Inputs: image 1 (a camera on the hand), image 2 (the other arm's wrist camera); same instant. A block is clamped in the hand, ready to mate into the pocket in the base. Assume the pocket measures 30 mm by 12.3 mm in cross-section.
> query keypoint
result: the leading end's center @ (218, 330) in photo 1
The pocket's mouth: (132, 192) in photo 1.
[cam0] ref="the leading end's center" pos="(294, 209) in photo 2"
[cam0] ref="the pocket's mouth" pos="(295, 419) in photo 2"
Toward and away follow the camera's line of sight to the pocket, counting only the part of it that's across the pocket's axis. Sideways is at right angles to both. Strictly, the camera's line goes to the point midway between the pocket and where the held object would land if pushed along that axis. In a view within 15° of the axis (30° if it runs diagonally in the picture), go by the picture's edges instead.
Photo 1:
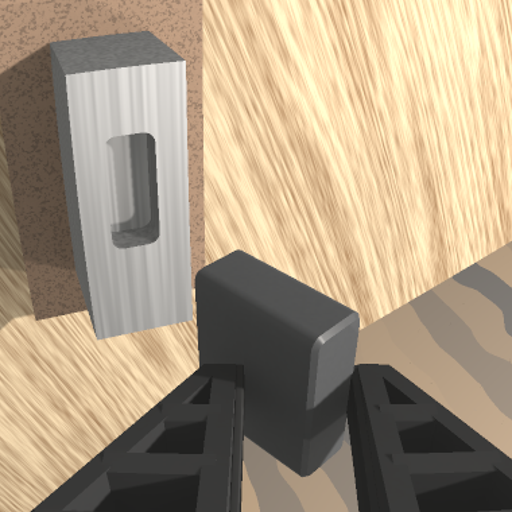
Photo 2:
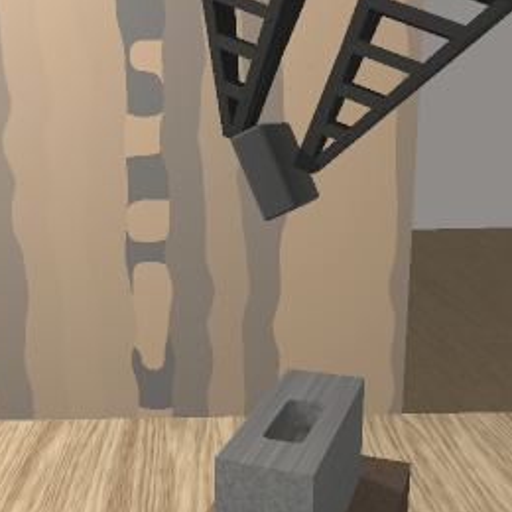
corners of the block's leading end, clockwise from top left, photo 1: (194, 272), (237, 249), (238, 378), (202, 402)
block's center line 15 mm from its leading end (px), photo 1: (288, 375)
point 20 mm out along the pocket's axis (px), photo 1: (152, 229)
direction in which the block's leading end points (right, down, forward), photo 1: [-0.72, -0.44, 0.54]
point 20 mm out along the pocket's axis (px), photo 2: (296, 357)
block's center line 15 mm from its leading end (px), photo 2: (272, 158)
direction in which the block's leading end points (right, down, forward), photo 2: [0.40, 0.91, 0.07]
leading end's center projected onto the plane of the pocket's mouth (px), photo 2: (291, 426)
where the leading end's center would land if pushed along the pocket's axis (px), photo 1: (131, 174)

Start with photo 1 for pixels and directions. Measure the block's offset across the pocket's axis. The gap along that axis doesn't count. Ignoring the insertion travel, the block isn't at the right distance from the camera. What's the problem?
It's too close to the camera.

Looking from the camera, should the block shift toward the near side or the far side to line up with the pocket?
Far side

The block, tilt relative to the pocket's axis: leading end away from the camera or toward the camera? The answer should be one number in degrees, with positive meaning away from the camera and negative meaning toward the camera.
-10.1

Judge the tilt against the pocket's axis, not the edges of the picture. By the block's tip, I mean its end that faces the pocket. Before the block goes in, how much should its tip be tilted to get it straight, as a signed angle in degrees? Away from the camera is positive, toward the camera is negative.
+10.1°

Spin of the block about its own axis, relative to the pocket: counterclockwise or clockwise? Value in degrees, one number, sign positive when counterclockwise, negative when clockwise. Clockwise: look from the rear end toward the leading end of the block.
1.4

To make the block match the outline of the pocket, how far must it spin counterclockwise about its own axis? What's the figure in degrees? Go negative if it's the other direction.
-1.4

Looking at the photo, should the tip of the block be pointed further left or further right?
It should be pointed further right.

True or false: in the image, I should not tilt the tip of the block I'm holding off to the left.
True

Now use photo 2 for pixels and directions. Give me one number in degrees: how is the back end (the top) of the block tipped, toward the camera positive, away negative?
-7.2°

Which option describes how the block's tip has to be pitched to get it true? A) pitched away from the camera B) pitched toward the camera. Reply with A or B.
A
